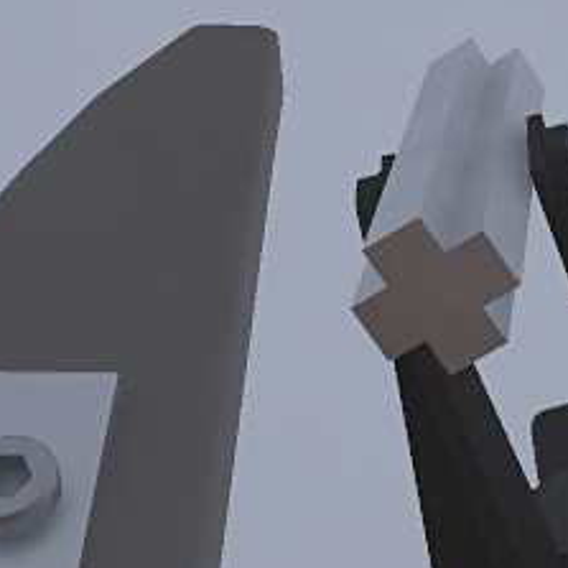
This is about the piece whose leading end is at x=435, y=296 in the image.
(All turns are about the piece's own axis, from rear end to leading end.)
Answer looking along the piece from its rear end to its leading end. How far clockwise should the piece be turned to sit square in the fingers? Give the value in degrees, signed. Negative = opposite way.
-16

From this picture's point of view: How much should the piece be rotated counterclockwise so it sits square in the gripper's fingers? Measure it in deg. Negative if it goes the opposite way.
-16
